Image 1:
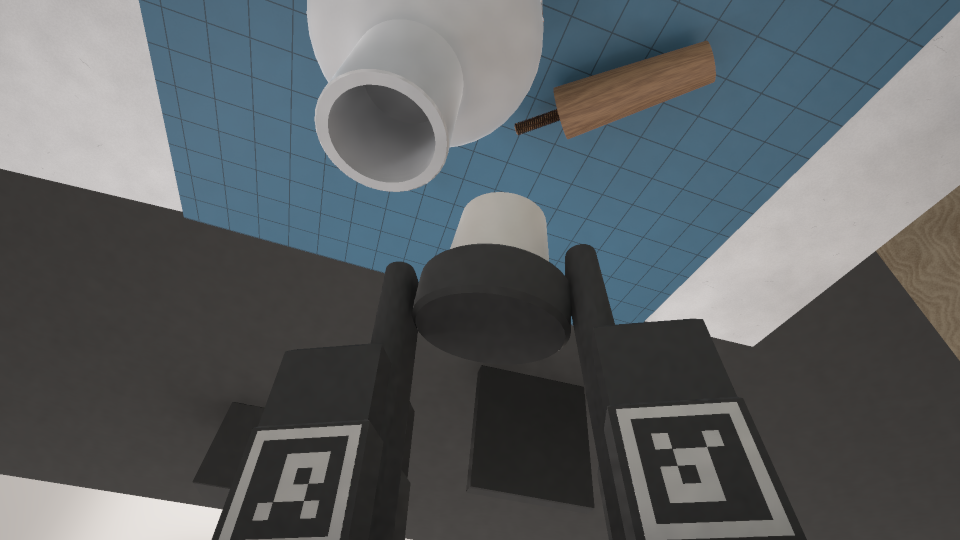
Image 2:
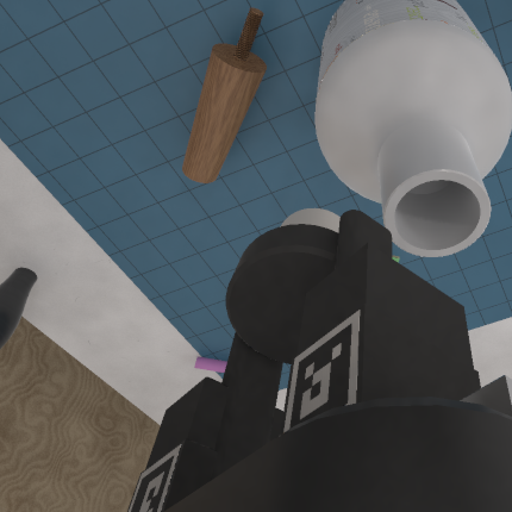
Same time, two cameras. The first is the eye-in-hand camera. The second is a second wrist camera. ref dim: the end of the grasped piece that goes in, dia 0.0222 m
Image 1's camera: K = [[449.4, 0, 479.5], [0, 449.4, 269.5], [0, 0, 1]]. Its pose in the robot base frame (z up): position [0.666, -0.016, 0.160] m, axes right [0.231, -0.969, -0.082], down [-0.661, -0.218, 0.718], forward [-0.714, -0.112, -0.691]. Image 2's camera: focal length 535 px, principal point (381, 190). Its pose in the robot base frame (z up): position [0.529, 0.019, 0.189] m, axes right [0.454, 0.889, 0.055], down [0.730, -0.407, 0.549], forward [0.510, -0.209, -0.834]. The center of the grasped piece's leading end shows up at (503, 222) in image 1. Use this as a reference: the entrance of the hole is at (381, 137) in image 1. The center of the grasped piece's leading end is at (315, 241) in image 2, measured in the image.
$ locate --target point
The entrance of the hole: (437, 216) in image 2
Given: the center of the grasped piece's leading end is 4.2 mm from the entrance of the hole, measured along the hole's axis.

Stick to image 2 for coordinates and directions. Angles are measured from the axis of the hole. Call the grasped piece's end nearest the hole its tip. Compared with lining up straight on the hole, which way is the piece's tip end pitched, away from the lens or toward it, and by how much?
Away from the lens, 9°
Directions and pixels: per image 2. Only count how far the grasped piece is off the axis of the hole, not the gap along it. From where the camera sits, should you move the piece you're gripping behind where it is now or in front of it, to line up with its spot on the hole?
In front
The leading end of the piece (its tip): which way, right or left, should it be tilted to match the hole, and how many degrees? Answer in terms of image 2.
Left, 3°
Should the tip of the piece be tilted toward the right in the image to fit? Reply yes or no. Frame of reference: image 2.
no
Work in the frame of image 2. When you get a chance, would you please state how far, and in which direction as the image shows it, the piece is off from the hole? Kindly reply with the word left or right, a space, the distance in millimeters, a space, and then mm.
left 32.1 mm
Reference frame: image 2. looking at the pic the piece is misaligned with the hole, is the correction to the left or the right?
to the right
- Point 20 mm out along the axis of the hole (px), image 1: (356, 194)
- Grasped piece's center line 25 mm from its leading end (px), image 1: (491, 316)
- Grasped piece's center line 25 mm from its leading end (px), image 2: (301, 300)
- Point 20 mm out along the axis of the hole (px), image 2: (449, 267)
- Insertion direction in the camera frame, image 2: [-0.05, -0.55, 0.83]
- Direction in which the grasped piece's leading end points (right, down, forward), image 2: [0.01, -0.42, 0.91]
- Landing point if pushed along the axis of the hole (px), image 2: (316, 231)
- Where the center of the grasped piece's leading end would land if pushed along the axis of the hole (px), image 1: (504, 211)
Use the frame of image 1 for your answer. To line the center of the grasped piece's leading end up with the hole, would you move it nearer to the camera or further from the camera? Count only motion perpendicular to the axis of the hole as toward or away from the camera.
Nearer
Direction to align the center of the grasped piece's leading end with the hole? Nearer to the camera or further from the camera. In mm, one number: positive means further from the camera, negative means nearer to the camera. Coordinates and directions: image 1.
-11.0
